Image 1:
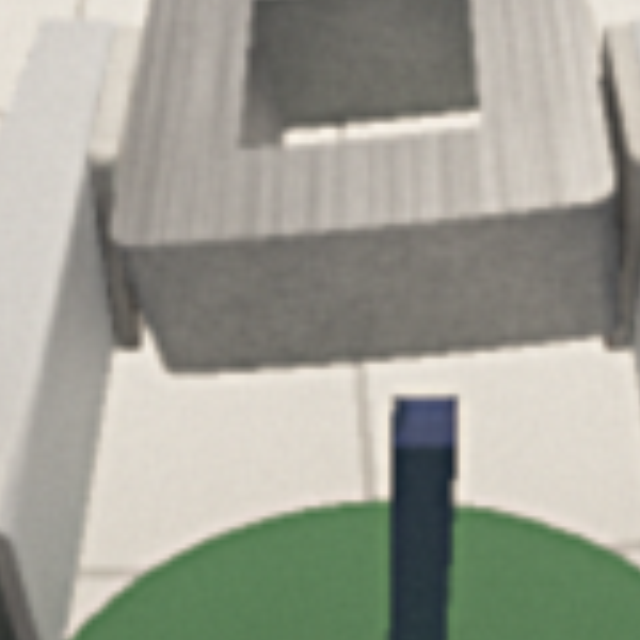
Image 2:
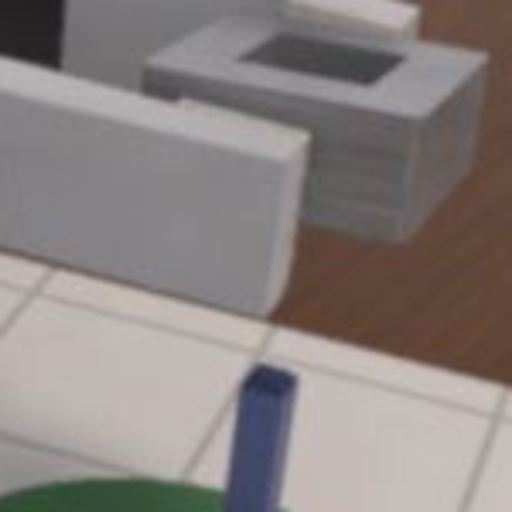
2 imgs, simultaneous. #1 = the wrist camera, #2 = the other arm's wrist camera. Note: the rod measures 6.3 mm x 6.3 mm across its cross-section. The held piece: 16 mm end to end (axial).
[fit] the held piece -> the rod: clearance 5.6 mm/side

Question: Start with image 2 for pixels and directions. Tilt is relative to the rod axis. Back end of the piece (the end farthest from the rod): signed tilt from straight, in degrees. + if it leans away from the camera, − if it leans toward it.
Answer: 9°
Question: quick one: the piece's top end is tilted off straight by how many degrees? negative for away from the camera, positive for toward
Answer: -9°
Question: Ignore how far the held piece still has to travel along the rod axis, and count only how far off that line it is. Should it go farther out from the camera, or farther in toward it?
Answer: Farther in toward the camera, 3 mm.
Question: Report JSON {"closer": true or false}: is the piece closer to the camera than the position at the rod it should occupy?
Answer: {"closer": false}
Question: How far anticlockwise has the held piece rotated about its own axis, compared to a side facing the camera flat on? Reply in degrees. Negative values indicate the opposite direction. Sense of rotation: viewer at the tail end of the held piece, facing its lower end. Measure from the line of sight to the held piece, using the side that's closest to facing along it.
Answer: -16
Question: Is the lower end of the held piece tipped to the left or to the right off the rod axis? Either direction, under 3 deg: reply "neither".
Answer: neither
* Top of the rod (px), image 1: (424, 410)
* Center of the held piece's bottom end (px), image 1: (387, 196)
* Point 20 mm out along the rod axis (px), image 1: (429, 263)
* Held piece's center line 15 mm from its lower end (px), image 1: (360, 63)
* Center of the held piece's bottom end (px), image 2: (308, 177)
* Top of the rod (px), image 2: (271, 372)
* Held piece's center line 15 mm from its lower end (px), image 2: (322, 63)
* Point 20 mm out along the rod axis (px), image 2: (290, 242)
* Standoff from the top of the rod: 0.028 m
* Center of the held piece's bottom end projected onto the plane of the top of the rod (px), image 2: (281, 359)
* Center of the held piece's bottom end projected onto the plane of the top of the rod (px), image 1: (385, 409)
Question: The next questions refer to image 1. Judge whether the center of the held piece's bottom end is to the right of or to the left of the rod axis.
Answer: Left
